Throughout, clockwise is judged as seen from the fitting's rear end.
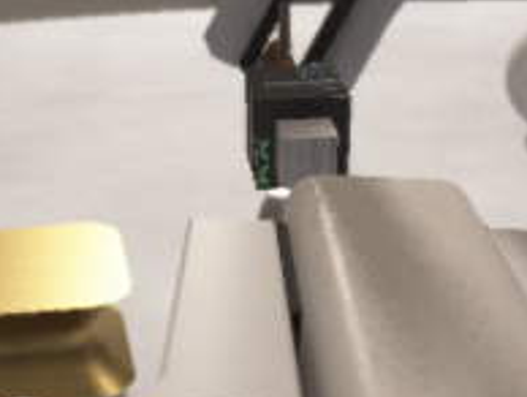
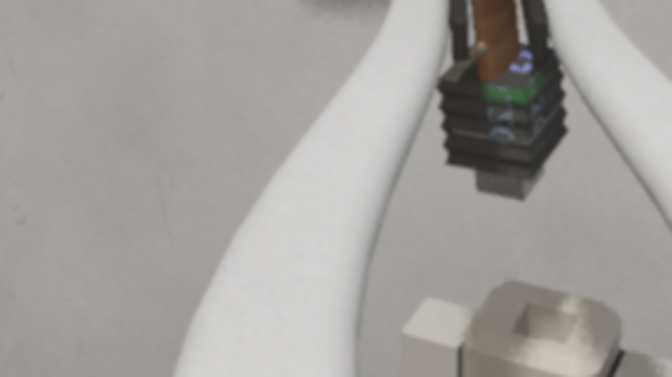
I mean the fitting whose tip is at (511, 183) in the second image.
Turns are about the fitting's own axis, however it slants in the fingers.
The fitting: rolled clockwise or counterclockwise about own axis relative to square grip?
Clockwise

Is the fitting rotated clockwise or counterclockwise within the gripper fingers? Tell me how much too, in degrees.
28° clockwise

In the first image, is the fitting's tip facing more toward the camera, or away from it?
Toward
